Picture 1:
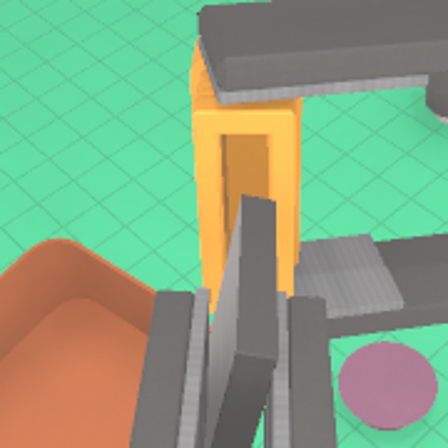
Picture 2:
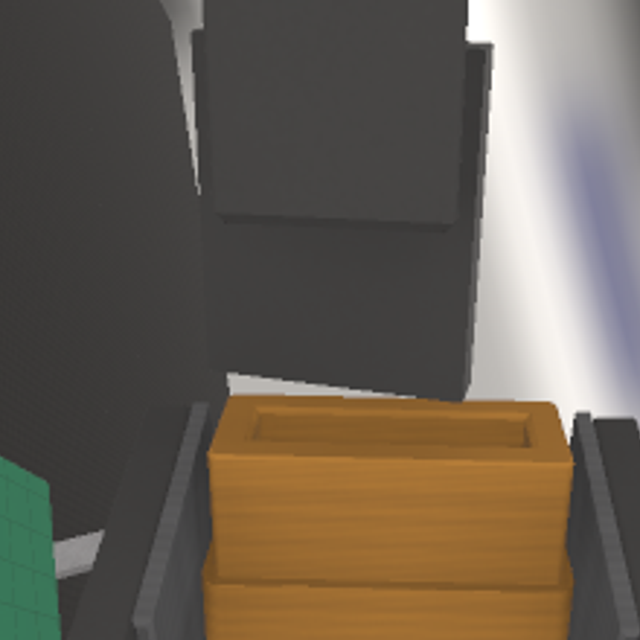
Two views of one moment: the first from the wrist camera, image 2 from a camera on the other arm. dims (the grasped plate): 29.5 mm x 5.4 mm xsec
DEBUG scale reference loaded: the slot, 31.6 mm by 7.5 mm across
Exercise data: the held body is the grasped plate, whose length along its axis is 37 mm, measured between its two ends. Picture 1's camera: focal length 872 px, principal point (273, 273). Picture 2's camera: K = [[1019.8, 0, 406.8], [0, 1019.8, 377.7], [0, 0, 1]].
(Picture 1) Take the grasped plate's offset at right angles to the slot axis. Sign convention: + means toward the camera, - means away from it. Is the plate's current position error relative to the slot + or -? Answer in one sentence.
The error is -.
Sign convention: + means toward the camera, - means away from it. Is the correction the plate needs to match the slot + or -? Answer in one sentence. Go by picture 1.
The correction is +.
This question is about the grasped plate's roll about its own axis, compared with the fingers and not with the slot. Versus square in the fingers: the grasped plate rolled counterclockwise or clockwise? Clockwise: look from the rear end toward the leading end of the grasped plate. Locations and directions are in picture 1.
Clockwise
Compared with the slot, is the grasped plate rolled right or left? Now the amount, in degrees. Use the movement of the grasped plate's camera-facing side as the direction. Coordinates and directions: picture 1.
Right, 12.7°
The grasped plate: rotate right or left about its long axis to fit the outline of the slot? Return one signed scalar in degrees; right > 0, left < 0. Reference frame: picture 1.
-12.7
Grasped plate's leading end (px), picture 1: (240, 271)
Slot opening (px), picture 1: (246, 221)
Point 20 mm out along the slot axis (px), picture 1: (242, 295)
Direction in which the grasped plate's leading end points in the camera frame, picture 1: [-0.01, -0.59, 0.81]
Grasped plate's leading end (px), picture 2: (339, 377)
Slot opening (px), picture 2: (392, 426)
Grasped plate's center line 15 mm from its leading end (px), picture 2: (340, 251)
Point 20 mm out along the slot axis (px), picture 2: (396, 260)
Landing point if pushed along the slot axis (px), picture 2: (339, 421)
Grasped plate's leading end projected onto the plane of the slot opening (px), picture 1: (241, 252)
